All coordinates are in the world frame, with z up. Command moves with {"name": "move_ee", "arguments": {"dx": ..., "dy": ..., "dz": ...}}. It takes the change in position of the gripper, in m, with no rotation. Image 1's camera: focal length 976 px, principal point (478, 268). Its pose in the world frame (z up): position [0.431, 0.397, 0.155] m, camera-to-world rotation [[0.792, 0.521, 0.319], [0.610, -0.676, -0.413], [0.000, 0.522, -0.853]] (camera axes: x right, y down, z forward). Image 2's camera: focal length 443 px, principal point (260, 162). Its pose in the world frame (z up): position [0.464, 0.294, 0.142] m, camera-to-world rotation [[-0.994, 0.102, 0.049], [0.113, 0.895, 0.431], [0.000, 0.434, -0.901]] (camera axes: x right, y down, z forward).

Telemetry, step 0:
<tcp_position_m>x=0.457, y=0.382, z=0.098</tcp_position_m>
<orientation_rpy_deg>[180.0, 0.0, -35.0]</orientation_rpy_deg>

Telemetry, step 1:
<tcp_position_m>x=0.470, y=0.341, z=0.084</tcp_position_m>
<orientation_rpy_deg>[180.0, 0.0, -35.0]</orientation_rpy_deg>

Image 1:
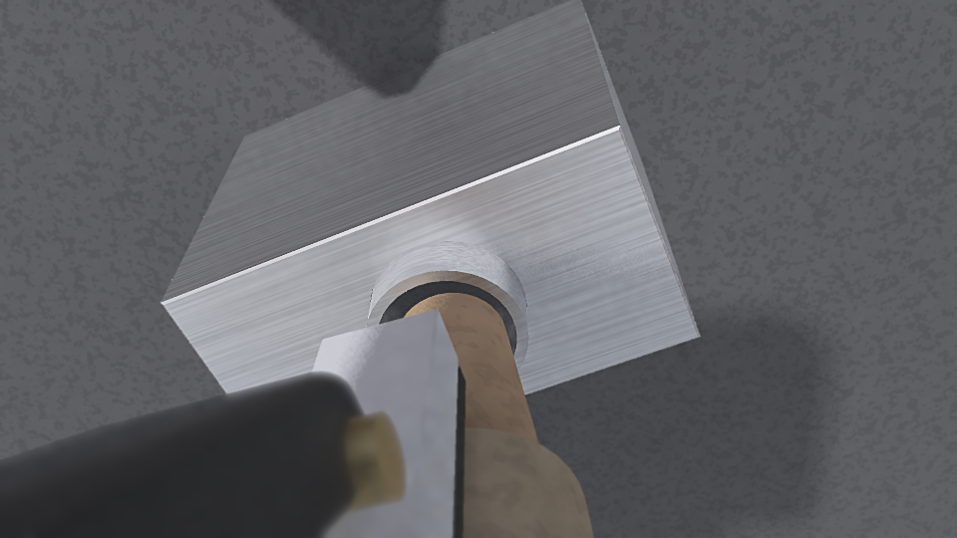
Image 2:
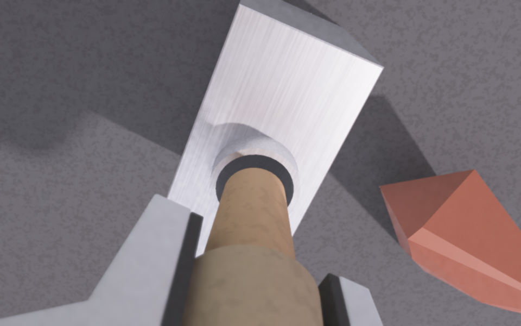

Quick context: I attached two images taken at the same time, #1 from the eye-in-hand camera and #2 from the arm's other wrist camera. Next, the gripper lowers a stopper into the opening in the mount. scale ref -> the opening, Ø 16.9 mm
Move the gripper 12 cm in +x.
{"name": "move_ee", "arguments": {"dx": 0.120, "dy": 0.000, "dz": 0.000}}
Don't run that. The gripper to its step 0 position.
{"name": "move_ee", "arguments": {"dx": -0.013, "dy": 0.041, "dz": 0.014}}
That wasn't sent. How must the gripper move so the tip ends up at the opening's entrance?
{"name": "move_ee", "arguments": {"dx": 0.000, "dy": -0.001, "dz": -0.001}}
